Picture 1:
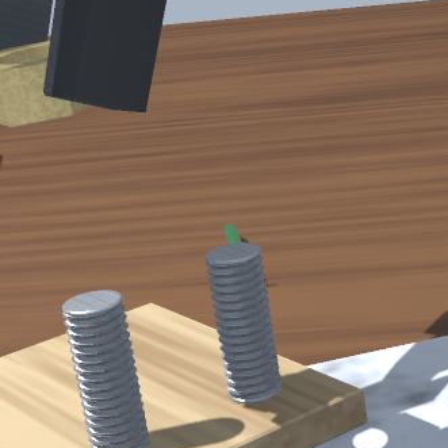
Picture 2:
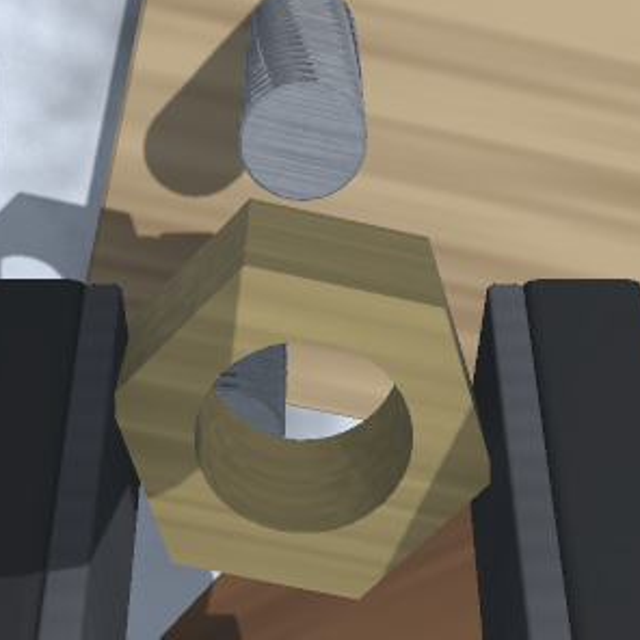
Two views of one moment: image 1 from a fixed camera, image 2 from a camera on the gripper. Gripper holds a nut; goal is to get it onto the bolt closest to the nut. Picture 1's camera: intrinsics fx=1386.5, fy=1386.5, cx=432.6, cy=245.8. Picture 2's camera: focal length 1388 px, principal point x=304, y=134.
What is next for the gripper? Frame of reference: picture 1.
Tilt the nut's back end 3.1 degrees right and 2.3 degrees farther from the camera, pivoting on its leading end. Move the nut 1.6 mm right and 1.1 mm farther from the camera. Then slide it straight on.
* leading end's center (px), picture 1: x=44, y=108
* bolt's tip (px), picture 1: x=91, y=300
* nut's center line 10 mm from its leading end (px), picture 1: x=30, y=55
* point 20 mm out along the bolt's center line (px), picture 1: x=72, y=202
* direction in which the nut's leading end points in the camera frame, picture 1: [0.14, 0.92, 0.37]
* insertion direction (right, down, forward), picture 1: [0.10, 0.94, 0.32]
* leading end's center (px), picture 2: x=303, y=354
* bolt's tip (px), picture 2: x=302, y=143
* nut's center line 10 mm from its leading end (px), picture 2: x=303, y=437
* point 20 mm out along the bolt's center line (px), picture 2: x=302, y=246
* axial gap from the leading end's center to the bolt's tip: 38.7 mm
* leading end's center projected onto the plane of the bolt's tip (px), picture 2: x=303, y=123
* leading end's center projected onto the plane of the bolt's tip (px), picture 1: x=83, y=304
